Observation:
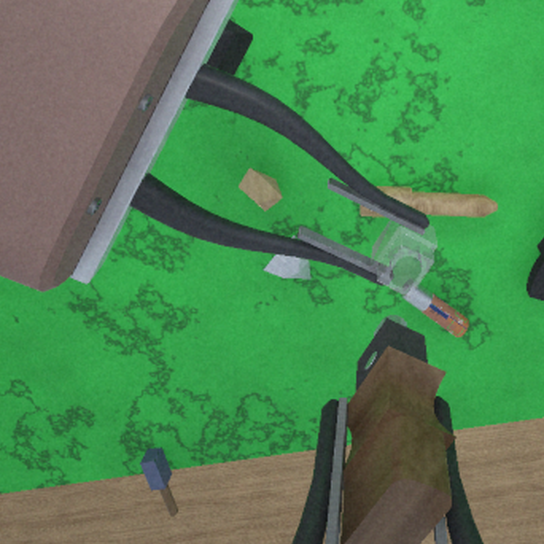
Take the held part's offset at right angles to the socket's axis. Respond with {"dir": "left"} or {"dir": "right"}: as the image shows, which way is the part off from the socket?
{"dir": "left"}
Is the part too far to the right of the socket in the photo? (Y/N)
N
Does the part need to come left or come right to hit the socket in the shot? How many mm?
Right, 5.5 mm
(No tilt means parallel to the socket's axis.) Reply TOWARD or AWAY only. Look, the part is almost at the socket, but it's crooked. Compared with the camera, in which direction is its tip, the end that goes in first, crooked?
TOWARD
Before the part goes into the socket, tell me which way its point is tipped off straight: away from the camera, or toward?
Toward
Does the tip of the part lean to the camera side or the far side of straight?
It leans to the camera side, by 3°.
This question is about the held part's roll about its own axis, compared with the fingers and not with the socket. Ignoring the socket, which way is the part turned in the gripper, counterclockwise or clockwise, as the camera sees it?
It's turned clockwise in the gripper.
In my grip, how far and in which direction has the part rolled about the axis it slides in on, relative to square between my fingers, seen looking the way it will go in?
31° clockwise
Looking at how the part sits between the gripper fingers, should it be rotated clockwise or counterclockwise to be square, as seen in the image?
Counterclockwise
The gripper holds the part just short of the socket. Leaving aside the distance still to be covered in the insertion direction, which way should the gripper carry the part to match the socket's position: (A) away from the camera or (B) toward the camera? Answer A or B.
B
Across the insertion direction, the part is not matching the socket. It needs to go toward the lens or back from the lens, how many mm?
Toward the lens, 1.1 mm.
